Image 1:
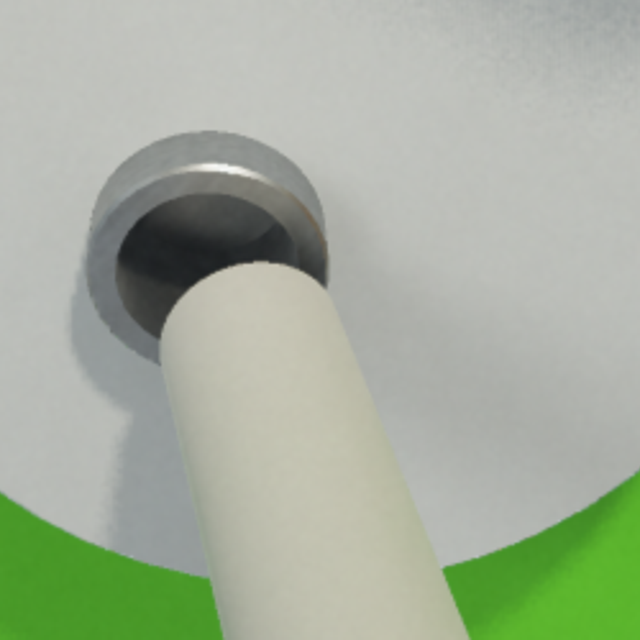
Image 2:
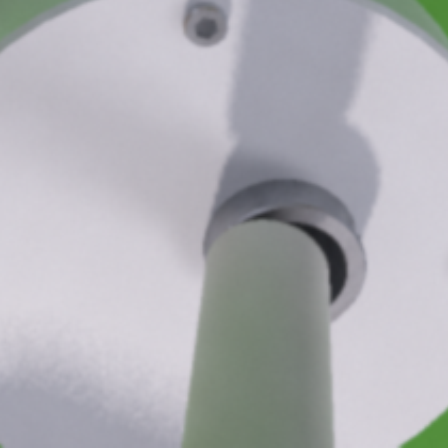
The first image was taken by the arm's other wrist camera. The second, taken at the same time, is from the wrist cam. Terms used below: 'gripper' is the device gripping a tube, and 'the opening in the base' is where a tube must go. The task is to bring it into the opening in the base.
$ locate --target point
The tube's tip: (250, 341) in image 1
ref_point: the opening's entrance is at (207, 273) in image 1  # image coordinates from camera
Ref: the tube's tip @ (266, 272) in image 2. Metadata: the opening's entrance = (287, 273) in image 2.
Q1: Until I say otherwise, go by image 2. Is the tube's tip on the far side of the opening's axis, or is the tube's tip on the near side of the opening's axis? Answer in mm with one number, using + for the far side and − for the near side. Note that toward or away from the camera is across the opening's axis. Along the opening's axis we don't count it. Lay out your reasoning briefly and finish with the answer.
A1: Image 2: leading end at (266, 272), opening at (287, 273)
Image 1: leading end at (250, 341), opening at (207, 273)
Let g be the gap along the axis, d the offset away from image 2's camera, and s the offset to the right in image 2
s ≈ -2.8 mm
In image 2 it looks -0.7 mm out along the axis: 0.61 g + 0.79 d + 0.01 s = -0.7
In image 1 it looks 6.0 mm out along the axis: 0.55 g - 0.81 d + 0.21 s = 6.0
Solving: g = 5.0 mm, d = -4.7 mm
Answer: -4.7
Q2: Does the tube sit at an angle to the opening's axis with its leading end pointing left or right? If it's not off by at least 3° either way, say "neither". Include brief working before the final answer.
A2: Leading end at (266, 272)
20 mm back along its center line: (261, 373)
If it were straight, that would be at (289, 375)
The difference has a component of 26.9 px left
At about 8.26 px/mm, that's 26.9 / 8.26 = 3.3 mm
Its tail end leans asin(3.3 / 20) = 9° that way, so its leading end points right
Answer: right
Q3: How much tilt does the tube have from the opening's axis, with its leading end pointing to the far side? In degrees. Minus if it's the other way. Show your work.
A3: Leading end at (266, 272)
20 mm back along its center line: (261, 373)
If it were straight, that would be at (289, 375)
The difference has a component of 6.5 px to the near side
At about 6.64 px/mm, that's 6.5 / 6.64 = 1.0 mm
Its tail end leans asin(1.0 / 20) = 3° that way, so its leading end points to the far side
Answer: 3
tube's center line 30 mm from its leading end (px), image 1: (325, 580)
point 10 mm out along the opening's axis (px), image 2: (299, 319)
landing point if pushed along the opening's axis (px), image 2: (261, 250)
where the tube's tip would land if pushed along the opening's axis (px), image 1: (249, 309)
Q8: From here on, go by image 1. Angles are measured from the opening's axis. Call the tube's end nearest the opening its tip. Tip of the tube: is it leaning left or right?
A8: Left.
